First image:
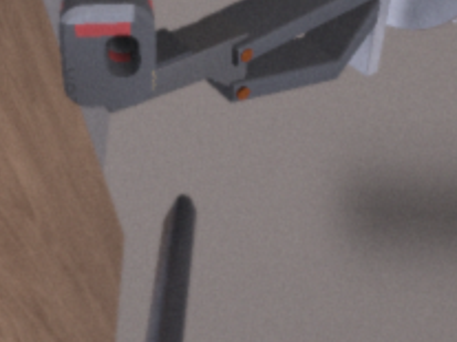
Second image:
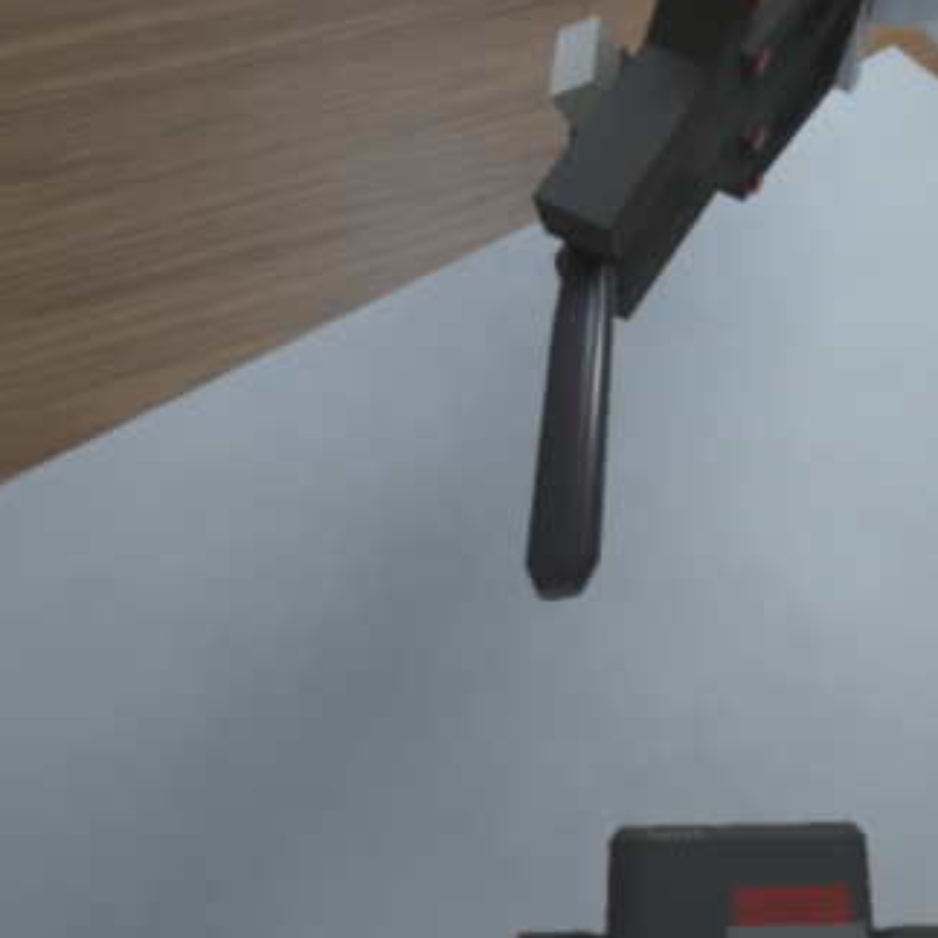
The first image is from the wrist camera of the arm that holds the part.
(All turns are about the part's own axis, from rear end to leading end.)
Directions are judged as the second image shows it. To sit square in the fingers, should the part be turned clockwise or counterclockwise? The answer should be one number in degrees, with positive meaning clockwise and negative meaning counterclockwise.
22
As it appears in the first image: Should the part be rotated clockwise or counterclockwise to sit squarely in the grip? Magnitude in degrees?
counterclockwise, 22 deg
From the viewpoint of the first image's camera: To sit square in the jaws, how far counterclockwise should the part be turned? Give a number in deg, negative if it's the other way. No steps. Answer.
22
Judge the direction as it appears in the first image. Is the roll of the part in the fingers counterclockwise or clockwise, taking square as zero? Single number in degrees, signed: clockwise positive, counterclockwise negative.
22
